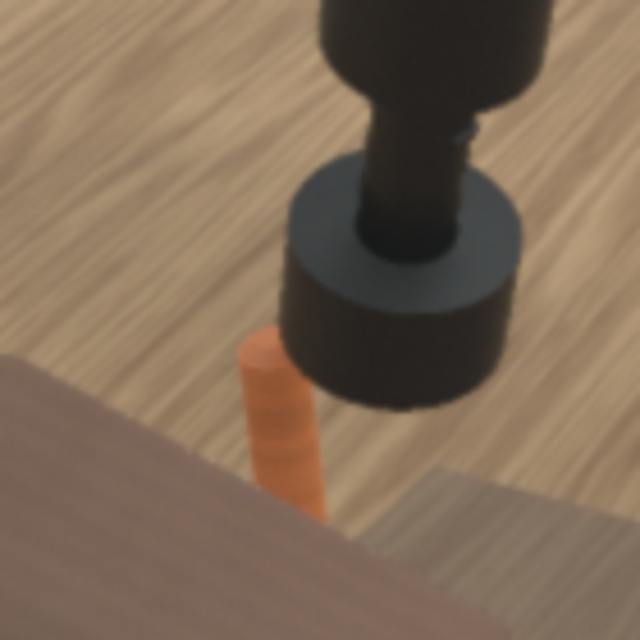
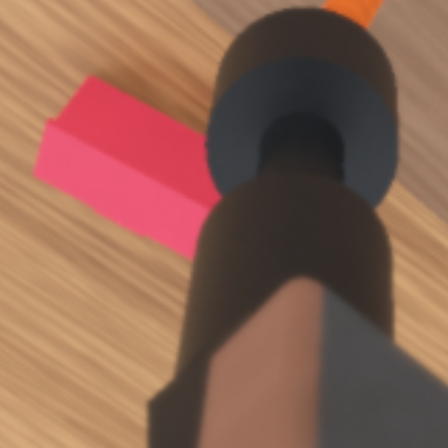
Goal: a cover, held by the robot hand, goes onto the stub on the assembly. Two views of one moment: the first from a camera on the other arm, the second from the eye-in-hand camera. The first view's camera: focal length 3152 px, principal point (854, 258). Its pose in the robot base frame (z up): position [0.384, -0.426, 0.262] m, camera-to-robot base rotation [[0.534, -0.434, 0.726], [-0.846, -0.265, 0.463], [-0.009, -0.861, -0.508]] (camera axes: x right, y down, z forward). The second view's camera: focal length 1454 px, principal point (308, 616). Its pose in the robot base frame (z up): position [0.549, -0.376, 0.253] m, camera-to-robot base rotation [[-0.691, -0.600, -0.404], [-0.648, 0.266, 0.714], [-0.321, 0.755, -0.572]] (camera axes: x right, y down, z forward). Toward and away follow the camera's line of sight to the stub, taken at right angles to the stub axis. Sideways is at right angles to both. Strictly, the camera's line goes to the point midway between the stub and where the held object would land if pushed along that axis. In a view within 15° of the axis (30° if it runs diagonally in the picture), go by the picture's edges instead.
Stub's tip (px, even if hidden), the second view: (265, 152)
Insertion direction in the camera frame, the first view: [0.01, 0.86, 0.51]

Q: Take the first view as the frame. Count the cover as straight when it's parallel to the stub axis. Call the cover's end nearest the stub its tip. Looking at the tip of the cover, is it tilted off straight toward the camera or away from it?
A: Away

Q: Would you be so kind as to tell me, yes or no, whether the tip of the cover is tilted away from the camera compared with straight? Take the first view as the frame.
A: Yes
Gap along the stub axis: 3 mm
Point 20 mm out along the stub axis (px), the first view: (241, 90)
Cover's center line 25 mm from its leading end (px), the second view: (295, 244)
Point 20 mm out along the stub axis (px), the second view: (186, 286)
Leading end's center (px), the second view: (306, 97)
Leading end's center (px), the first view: (392, 329)

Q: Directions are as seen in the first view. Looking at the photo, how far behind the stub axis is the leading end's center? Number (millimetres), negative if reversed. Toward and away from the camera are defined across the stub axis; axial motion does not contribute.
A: -5
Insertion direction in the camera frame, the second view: [0.32, -0.75, 0.57]
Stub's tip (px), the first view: (271, 337)

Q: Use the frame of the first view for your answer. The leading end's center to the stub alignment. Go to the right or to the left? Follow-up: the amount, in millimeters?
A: Left, 8 mm
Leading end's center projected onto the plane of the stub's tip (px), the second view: (315, 81)
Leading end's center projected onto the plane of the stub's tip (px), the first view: (395, 360)

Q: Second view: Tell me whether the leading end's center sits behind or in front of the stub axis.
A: In front
